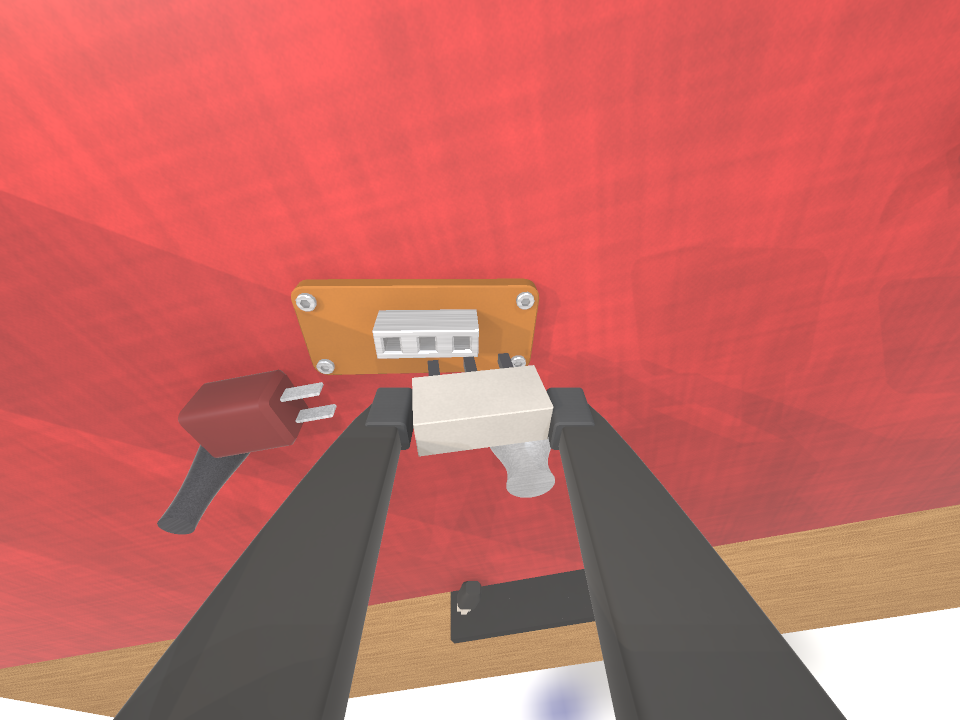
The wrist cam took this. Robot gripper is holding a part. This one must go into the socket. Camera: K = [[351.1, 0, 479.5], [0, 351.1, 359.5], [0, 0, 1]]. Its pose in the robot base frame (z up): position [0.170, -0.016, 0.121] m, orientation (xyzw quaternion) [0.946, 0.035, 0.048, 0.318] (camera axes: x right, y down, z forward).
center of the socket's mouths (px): (427, 345)
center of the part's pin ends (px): (468, 360)
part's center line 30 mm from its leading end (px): (483, 426)
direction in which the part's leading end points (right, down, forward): [-0.16, -0.60, 0.78]
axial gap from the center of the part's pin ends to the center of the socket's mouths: 5 mm
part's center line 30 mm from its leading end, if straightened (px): (473, 427)
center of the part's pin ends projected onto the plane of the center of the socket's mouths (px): (467, 352)
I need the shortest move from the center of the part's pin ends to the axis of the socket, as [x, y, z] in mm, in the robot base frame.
[-14.2, 2.5, 0.0]
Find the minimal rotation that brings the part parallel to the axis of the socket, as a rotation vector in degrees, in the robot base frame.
[0, -5, 0]
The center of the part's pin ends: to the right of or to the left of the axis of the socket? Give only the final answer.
right
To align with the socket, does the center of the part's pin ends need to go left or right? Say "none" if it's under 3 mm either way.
left
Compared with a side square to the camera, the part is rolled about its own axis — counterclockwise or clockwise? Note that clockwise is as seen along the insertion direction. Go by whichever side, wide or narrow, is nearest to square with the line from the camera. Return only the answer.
clockwise
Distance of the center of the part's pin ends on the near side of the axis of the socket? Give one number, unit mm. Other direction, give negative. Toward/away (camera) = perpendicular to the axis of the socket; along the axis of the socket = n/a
-3
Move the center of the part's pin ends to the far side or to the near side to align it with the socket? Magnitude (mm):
near side, 3 mm
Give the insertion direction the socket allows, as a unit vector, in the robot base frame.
[0.00, 0.00, -1.00]
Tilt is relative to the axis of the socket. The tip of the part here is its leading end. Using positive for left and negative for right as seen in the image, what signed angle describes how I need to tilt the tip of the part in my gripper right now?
-5°
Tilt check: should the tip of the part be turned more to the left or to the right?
right
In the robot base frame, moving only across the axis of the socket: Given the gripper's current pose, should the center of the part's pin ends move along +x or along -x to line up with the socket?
-x
